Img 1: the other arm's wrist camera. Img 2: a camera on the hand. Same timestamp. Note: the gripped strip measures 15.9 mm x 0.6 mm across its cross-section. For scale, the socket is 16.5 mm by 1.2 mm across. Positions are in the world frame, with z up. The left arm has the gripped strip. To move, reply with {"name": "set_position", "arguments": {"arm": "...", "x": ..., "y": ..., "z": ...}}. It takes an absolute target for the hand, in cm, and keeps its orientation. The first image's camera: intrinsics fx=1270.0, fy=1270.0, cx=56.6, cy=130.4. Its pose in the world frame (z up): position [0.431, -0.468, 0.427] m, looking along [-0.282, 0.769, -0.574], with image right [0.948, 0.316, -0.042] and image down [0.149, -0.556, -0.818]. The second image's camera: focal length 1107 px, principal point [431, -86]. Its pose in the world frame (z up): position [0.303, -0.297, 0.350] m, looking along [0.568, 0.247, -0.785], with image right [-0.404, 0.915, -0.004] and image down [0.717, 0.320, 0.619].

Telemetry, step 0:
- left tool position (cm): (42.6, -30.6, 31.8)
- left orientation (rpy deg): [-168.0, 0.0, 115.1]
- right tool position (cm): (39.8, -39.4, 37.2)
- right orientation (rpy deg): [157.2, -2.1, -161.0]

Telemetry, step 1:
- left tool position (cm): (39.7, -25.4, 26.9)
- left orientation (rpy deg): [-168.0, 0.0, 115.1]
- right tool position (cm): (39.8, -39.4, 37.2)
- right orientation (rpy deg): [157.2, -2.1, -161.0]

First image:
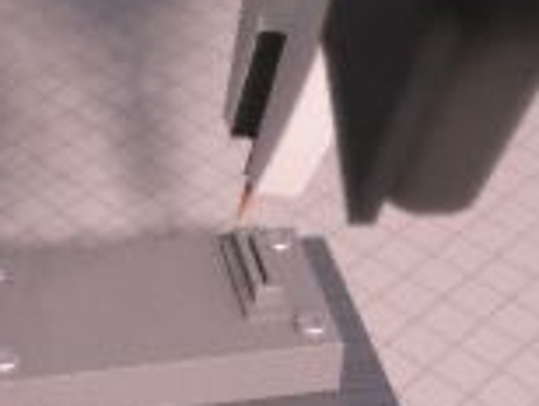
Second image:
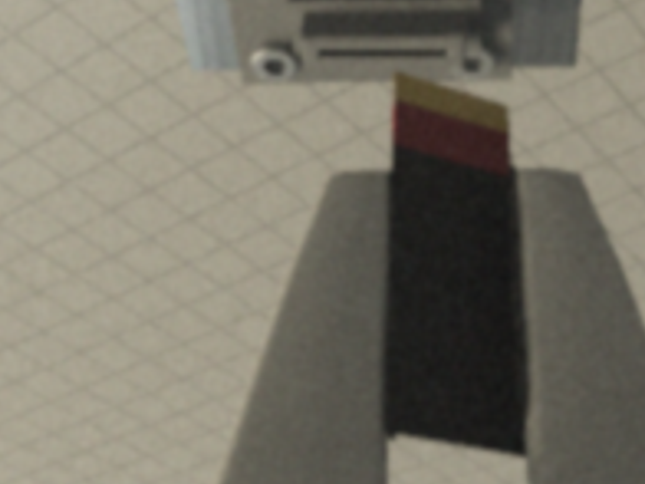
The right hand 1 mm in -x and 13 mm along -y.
{"name": "set_position", "arguments": {"arm": "right", "x": 39.7, "y": -40.7, "z": 37.2}}
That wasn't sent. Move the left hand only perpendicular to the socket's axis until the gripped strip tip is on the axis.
{"name": "set_position", "arguments": {"arm": "left", "x": 40.1, "y": -26.2, "z": 26.9}}
